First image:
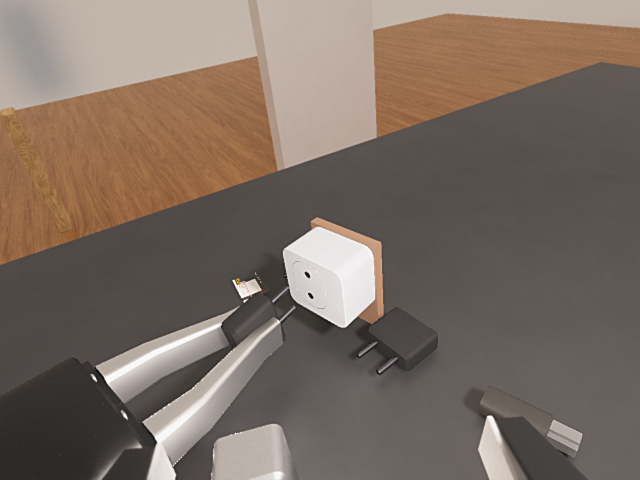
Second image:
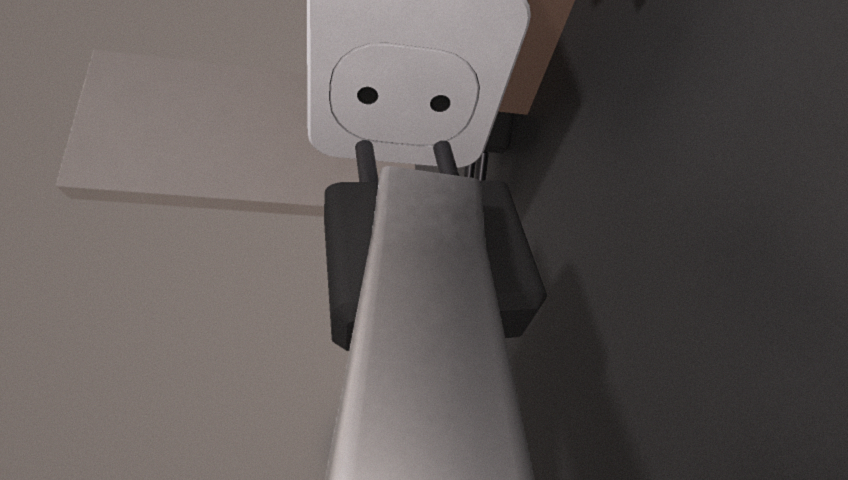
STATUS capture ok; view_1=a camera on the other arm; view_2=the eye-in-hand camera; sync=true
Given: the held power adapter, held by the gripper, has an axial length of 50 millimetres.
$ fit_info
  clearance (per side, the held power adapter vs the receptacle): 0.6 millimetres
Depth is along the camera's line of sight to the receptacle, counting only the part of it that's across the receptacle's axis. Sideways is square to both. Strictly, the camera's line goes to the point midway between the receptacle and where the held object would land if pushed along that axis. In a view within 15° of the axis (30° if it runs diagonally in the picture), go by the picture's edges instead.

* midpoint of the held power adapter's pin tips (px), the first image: (291, 297)
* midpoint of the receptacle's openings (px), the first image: (309, 285)
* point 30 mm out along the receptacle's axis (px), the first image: (277, 310)
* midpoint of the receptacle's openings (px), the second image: (404, 99)
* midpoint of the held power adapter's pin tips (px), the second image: (403, 145)
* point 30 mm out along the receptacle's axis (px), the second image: (407, 183)
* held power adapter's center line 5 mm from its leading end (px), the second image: (406, 160)
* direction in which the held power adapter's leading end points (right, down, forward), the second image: [-0.16, -0.79, 0.59]
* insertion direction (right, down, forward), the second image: [-0.04, -0.79, 0.61]
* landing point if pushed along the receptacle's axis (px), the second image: (401, 103)
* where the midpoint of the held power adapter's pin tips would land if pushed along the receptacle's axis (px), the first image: (307, 284)

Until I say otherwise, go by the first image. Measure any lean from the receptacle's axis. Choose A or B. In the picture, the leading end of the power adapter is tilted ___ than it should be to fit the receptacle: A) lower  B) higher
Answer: B

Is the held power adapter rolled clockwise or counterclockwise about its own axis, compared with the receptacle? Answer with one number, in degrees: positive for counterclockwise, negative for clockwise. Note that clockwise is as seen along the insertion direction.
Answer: 1

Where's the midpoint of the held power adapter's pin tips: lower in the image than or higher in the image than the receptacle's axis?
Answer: higher

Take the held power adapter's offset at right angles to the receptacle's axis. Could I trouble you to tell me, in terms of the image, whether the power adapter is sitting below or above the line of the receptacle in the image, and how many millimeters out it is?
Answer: Above, 1.2 mm

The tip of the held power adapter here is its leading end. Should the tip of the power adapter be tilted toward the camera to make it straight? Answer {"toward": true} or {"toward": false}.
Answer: {"toward": false}

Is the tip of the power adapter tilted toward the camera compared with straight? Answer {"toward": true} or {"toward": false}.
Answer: {"toward": true}

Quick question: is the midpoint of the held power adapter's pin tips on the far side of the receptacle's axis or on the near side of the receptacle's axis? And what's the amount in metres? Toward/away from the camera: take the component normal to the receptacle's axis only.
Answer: far side, 0.0004 m

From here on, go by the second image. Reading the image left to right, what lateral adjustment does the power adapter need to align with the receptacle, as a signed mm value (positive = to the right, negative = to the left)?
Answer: +0.7 mm

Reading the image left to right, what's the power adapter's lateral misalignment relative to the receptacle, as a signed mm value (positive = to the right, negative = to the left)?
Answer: -0.7 mm
